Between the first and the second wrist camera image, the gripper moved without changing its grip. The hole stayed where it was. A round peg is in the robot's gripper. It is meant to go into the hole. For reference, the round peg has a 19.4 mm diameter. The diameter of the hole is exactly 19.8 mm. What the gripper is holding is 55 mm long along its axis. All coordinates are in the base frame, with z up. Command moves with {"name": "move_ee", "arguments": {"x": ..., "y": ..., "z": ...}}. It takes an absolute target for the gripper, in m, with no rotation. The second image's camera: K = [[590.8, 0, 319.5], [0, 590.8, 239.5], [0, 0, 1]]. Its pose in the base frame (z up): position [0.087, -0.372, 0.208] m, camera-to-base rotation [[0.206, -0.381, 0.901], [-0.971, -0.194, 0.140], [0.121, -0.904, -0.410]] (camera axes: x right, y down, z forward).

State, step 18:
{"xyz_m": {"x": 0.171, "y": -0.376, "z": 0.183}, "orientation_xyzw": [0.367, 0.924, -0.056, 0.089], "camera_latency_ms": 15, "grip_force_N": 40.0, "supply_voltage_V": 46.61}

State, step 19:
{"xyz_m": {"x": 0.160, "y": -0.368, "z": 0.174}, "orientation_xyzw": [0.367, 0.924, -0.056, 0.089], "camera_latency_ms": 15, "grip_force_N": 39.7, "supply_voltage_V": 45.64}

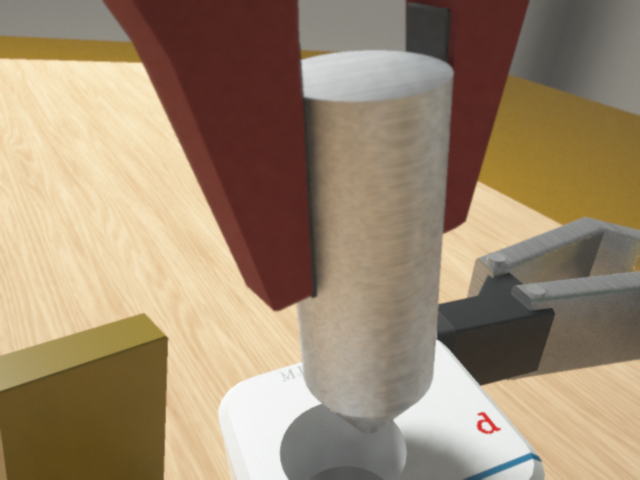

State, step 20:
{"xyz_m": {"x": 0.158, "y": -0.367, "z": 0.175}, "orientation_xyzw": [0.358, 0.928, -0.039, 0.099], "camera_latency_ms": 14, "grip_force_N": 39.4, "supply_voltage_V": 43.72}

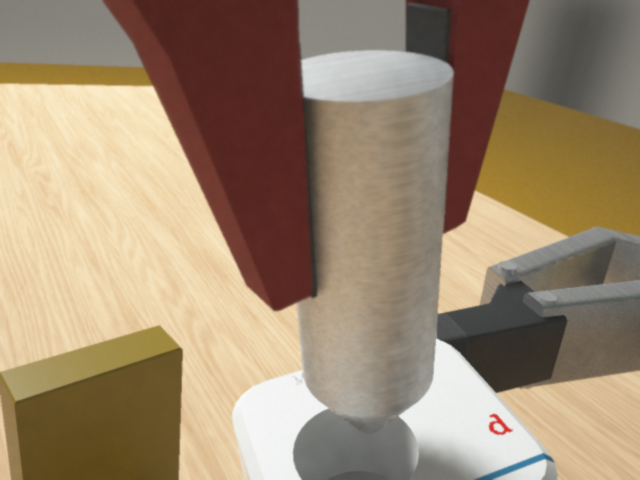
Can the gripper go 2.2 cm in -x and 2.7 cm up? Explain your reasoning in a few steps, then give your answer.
Now at {"x": 0.158, "y": -0.367, "z": 0.175}
Move by {"x": -0.022, "y": 0.000, "z": 0.027}
x: 0.158 - 0.022 = 0.136
y: -0.367 + 0.000 = -0.367
z: 0.175 + 0.027 = 0.202
So: {"name": "move_ee", "arguments": {"x": 0.136, "y": -0.367, "z": 0.202}}
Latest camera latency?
14 ms
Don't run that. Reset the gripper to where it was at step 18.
{"name": "move_ee", "arguments": {"x": 0.171, "y": -0.376, "z": 0.183}}
